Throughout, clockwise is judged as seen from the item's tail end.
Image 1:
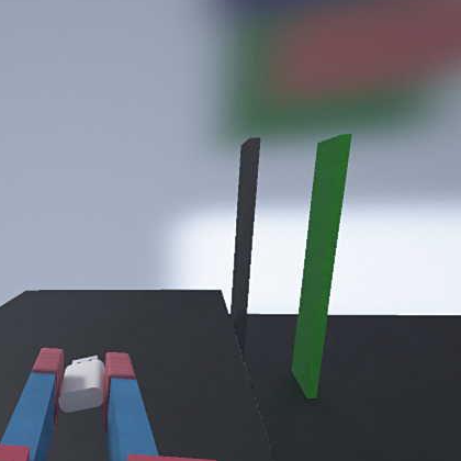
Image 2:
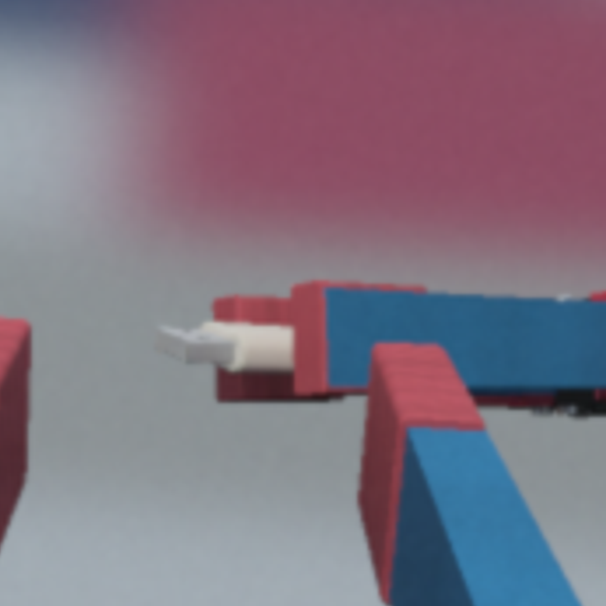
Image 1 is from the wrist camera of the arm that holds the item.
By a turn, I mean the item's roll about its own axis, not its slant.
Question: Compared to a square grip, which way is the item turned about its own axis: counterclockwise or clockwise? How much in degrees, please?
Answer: 17° counterclockwise
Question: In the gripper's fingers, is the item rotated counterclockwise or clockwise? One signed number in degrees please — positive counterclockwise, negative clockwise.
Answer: 17
